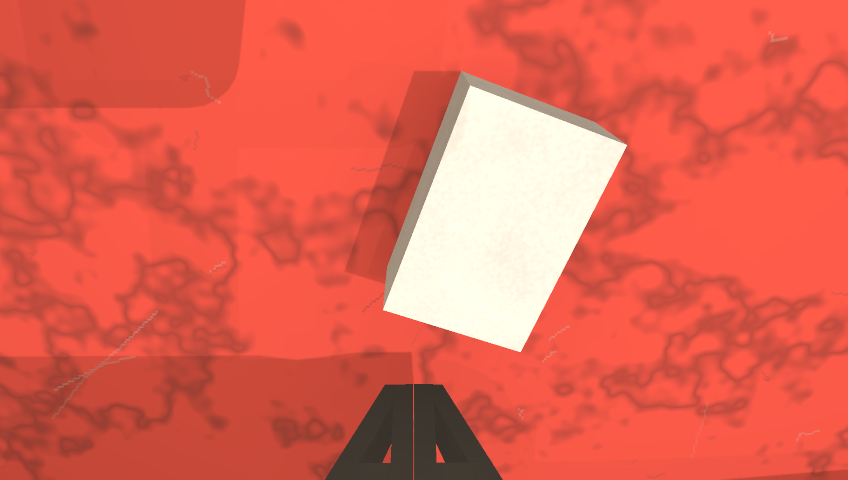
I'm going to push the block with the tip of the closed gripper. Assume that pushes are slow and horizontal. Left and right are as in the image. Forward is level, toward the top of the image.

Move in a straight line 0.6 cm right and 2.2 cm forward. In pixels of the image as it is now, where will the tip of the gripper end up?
[450, 294]

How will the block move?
It slides along with almost no turn.

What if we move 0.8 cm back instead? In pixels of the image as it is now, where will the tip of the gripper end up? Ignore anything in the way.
[413, 432]

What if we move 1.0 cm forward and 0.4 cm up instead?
[413, 366]
